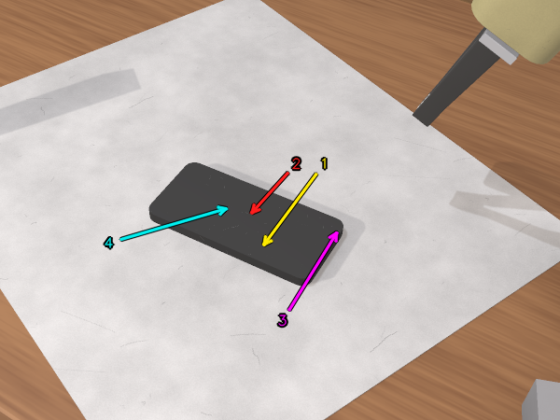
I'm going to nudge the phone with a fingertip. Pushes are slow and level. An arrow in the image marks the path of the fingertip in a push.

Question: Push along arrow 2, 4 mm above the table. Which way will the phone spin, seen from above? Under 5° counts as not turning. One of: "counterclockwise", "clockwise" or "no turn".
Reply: no turn
